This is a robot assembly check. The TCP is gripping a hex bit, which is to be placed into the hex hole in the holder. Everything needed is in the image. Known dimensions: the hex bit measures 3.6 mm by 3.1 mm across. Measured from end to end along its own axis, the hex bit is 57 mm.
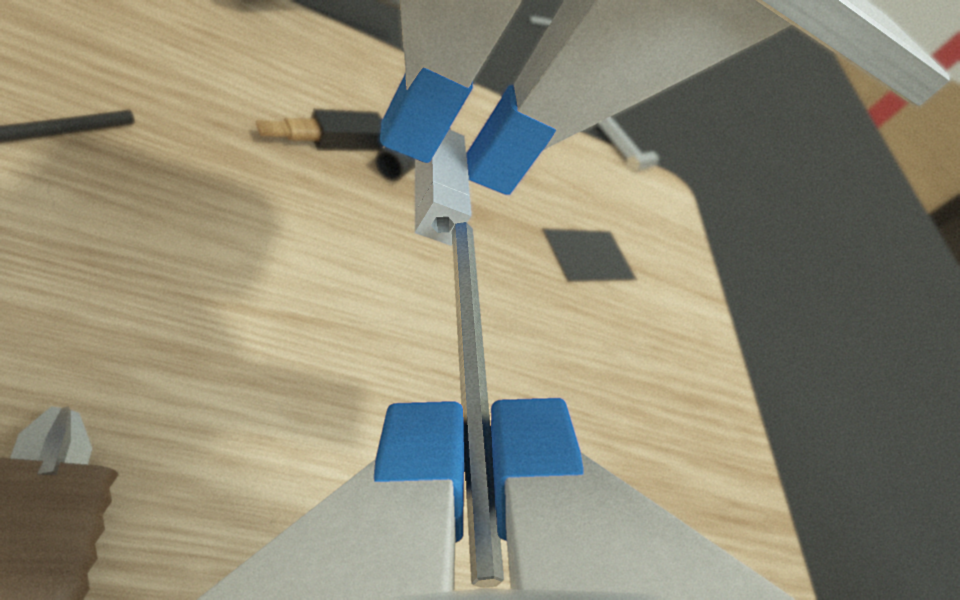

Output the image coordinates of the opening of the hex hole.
[442, 224]

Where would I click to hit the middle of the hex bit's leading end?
[462, 228]

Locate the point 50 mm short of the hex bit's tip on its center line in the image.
[483, 522]

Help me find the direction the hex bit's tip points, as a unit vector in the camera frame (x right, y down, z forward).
[-0.07, -0.74, 0.67]

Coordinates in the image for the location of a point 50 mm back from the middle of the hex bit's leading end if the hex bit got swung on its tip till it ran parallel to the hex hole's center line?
[482, 522]

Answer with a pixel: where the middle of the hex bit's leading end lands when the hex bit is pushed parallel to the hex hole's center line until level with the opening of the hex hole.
[461, 219]

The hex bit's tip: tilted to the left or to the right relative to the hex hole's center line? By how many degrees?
0 deg

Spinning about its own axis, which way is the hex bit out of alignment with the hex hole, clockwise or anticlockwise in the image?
It's out anticlockwise.

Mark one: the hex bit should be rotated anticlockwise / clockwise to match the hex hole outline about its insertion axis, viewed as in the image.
clockwise

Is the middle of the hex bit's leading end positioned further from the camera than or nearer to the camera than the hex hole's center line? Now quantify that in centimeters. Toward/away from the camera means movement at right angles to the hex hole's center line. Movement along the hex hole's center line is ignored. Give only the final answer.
Nearer, 0.11 cm

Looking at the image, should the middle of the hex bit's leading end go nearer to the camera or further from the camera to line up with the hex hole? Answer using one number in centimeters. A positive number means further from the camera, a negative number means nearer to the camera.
0.11

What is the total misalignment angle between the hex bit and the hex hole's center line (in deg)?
0 deg
